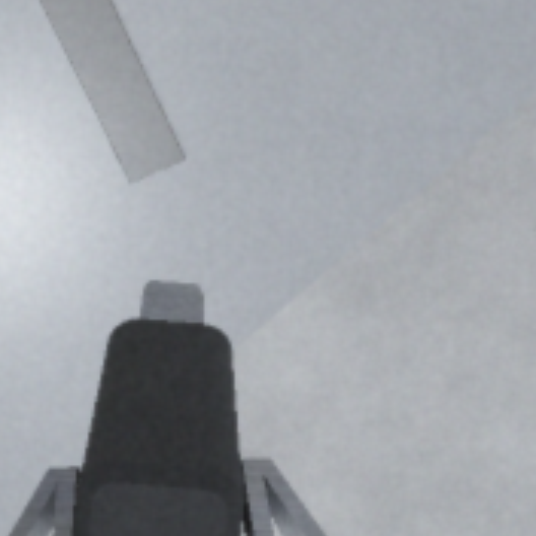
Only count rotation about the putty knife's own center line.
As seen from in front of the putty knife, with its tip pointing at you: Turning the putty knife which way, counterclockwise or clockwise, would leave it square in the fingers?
Clockwise
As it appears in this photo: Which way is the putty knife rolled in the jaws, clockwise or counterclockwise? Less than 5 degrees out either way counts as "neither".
Clockwise
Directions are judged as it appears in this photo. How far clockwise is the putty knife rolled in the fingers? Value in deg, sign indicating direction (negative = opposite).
7
